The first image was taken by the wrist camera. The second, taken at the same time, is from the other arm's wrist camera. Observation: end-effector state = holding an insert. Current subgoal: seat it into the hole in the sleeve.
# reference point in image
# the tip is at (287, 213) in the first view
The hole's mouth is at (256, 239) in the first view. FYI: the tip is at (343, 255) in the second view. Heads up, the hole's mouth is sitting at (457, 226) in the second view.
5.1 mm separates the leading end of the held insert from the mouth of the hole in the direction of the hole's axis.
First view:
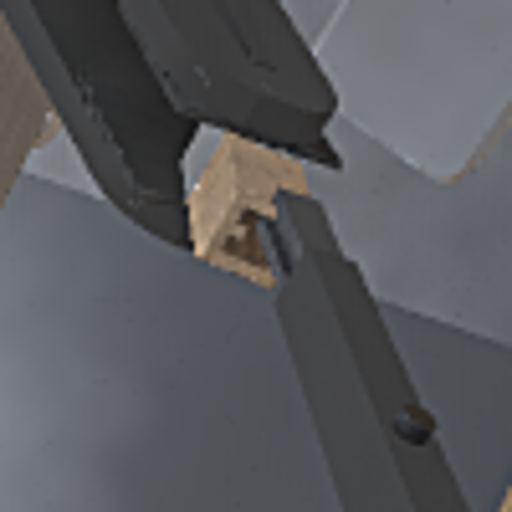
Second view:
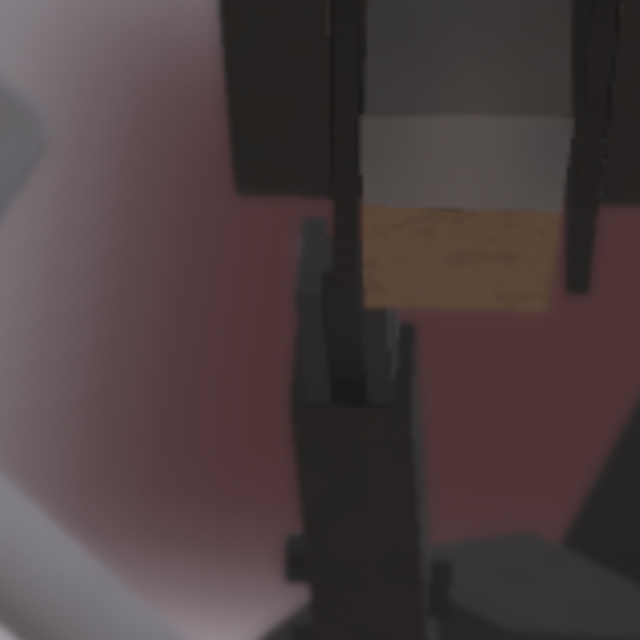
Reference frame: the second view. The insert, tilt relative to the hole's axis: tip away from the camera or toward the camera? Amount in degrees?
away, 8 degrees

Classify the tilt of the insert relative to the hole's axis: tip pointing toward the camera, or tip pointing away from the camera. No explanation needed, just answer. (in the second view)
away

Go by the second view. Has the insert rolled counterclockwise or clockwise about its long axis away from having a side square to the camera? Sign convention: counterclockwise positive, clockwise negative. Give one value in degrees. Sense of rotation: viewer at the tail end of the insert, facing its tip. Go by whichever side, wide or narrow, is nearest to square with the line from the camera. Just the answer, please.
8

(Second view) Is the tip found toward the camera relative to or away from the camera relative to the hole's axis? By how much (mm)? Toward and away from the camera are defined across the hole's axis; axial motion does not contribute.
0 mm

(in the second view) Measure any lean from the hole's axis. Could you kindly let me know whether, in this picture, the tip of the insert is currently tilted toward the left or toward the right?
The tip is tilted toward the left.
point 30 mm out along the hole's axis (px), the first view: (288, 391)
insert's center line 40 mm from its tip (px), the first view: (385, 463)
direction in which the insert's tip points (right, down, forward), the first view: [-0.16, -0.66, 0.74]
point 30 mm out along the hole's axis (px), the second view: (446, 414)
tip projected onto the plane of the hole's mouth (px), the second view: (342, 219)
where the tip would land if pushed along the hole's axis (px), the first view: (281, 191)

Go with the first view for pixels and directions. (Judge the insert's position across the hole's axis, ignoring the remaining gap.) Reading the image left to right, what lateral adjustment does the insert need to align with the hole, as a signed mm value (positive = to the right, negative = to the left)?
-4 mm

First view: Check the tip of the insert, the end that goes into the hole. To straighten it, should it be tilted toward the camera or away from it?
Away from it
